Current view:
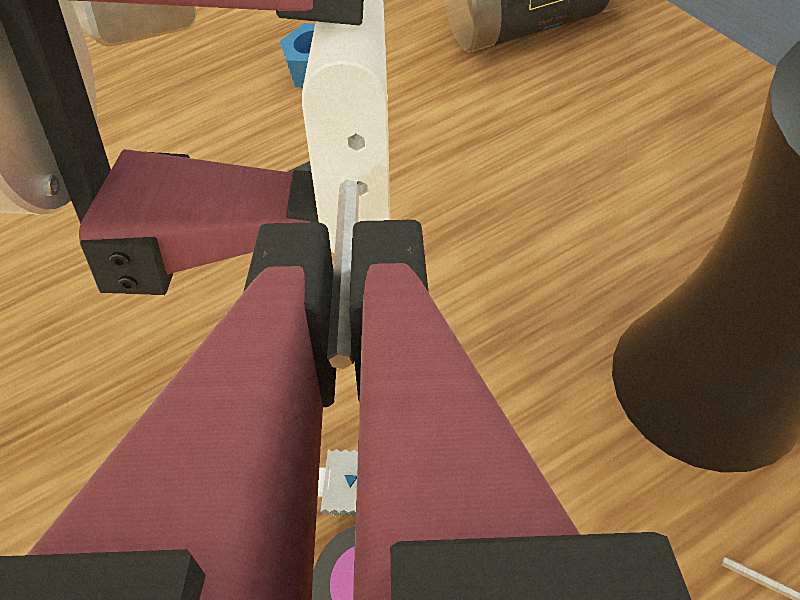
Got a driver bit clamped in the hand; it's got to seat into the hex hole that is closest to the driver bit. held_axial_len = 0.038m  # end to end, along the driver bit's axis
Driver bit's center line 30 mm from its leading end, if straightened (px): (343,313)
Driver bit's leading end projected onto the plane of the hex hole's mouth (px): (351,140)
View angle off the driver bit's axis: 35°
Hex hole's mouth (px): (356,143)
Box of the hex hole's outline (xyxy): [347, 134, 365, 151]
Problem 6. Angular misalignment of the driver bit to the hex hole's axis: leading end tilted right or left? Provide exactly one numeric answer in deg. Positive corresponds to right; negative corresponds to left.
0
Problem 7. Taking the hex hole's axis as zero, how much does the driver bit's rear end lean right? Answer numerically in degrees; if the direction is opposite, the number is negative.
0
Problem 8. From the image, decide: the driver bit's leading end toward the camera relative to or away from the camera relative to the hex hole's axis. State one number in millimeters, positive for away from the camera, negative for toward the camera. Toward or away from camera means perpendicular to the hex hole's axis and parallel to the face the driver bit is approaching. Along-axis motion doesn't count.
-0.5
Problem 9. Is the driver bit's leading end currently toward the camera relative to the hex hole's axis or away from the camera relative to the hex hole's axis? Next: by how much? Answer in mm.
Toward, 0.5 mm
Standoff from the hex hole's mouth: 15.6 mm
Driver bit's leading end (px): (349,186)
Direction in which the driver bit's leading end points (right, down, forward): [-0.03, -0.72, 0.69]
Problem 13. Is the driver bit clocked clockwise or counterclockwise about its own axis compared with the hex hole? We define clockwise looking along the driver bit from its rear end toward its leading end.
Counterclockwise
